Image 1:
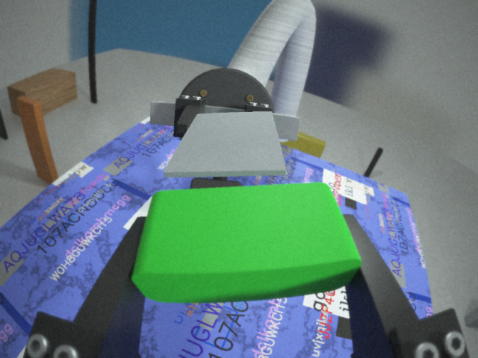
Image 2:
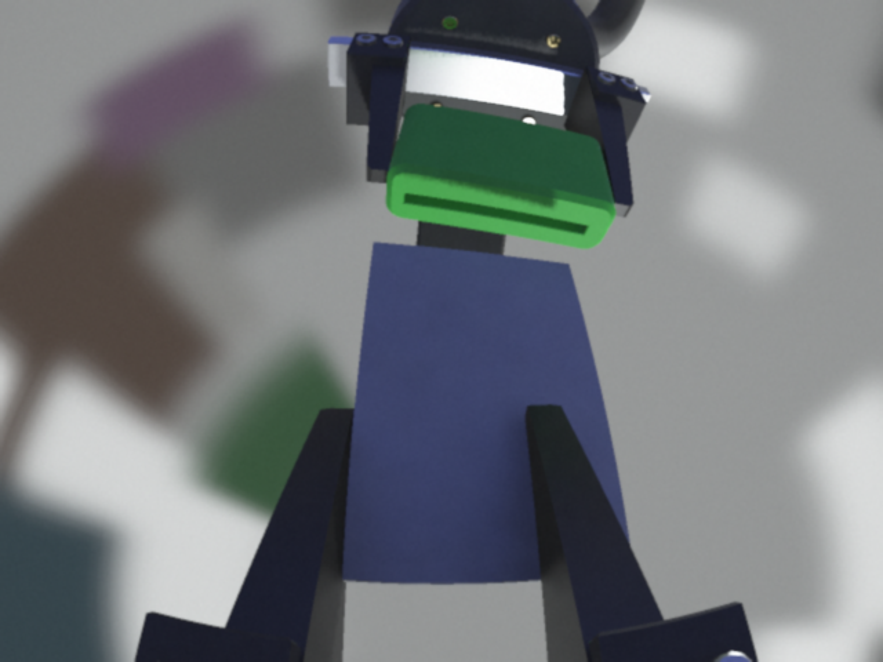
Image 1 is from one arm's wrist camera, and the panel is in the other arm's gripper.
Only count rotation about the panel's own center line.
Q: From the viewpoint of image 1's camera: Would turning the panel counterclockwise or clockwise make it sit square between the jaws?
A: clockwise
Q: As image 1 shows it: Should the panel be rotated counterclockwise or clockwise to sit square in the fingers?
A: clockwise
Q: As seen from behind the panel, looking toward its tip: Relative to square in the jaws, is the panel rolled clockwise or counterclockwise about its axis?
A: clockwise
